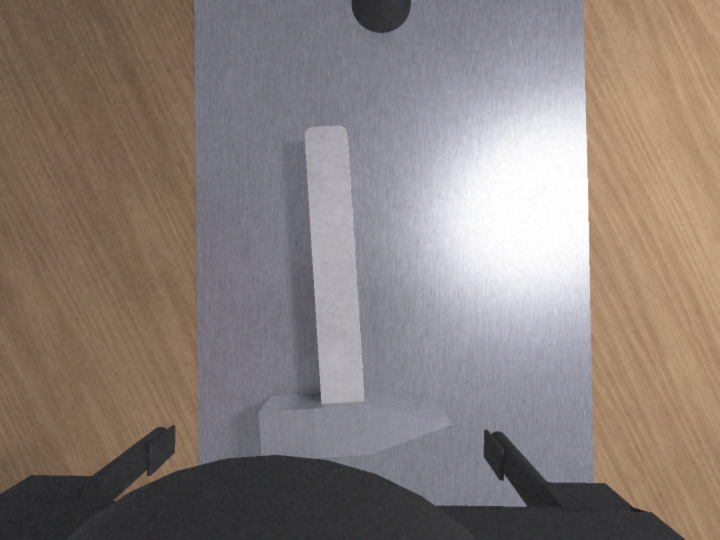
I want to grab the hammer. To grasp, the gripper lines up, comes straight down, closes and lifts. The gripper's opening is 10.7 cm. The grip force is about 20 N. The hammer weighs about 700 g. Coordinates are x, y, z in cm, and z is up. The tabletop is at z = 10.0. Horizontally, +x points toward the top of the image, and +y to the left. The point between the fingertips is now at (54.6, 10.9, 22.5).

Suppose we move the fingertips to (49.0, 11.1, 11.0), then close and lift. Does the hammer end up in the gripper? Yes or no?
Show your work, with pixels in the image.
Open fingertips: (260, 445) and (421, 448)
Their height above the table: 1.0 cm
Way in: clear.
The fingers overlap it by 2.0 cm from their tips.
They meet a corner or a slope.
That's too steep for friction to hold.
Answer: No
